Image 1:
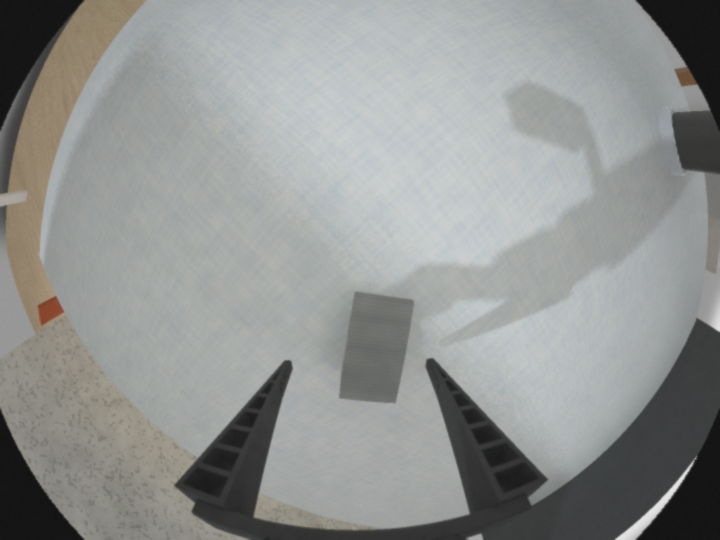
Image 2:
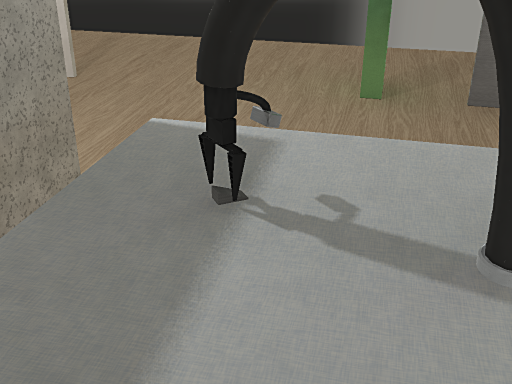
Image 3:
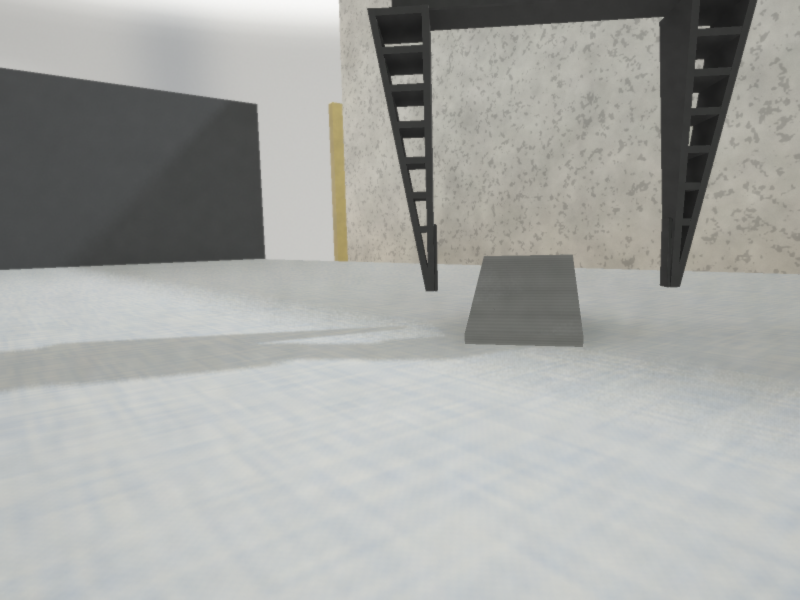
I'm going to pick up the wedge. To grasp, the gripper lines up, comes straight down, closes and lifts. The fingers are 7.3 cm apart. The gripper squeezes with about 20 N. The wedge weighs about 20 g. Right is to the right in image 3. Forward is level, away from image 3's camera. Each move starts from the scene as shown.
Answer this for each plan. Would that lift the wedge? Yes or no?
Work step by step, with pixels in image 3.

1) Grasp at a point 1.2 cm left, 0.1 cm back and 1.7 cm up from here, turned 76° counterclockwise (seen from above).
Open fingertips: (497, 237) and (525, 237)
Their height above the table: 2.9 cm
Way in: clear.
Between the pads: nothing. They close 0.7 cm short of it.
Answer: No

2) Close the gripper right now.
Open fingertips: (437, 290) and (663, 286)
Their height above the table: 1.2 cm
Way in: clear.
The fingers overlap it by 0.7 cm from their tips.
Width at the pads: 3.1 cm
Once gripped, the pads press on it about 10° from head-on.
Weight: about 20 g
Center of mass: (525, 301), 0.3 cm horizontally from the middle of where it's gripped
The pads can hold that.
Answer: Yes

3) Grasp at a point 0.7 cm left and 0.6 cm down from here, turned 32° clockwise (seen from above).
Open fingertips: (435, 302) and (645, 314)
Their height above the table: 0.5 cm
Way in: clear.
The fingers overlap it by 1.4 cm from their tips.
Width at the pads: 3.5 cm
Once gripped, the pads press on it about 20° from head-on.
Weight: about 20 g
Center of mass: (525, 301), 0.3 cm horizontally from the middle of where it's gripped
The pads can hold that.
Answer: Yes

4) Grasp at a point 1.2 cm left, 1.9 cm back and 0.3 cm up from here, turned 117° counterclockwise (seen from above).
Open fingertips: (464, 277) and (620, 294)
Their height above the table: 1.5 cm
Way in: clear.
The fingers overlap it by 0.3 cm from their tips.
They only catch its edge, so the first finger pushes it aside.
Answer: No

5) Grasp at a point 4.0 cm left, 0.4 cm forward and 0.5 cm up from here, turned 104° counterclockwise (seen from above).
Open fingertips: (407, 270) and (452, 284)
Their height above the table: 1.7 cm
Way in: clear.
Between the pads: nothing. They close 1.6 cm to the side of it.
Answer: No

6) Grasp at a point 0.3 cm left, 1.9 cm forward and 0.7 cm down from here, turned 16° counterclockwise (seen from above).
Open fingertips: (428, 306) and (614, 297)
Their height above the table: 0.5 cm
Way in: clear.
The fingers overlap it by 1.7 cm from their tips.
They meet a corner or a slope.
That's too steep for friction to hold.
Answer: No

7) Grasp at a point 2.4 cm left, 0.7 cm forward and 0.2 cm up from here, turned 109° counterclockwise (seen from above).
Open fingertips: (440, 276) and (523, 291)
Their height above the table: 1.4 cm
Way in: clear.
The fingers overlap it by 0.4 cm from their tips.
They meet a corner or a slope.
That's too steep for friction to hold.
Answer: No

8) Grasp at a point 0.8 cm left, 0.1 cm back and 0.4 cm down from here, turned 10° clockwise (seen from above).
Open fingertips: (417, 302) and (645, 303)
Their height above the table: 0.7 cm
Way in: clear.
The fingers overlap it by 1.0 cm from their tips.
Width at the pads: 3.0 cm
Once gripped, the pads press on it head-on.
Weight: about 20 g
Center of mass: (525, 301), 0.1 cm horizontally from the middle of where it's gripped
The pads can hold that.
Answer: Yes
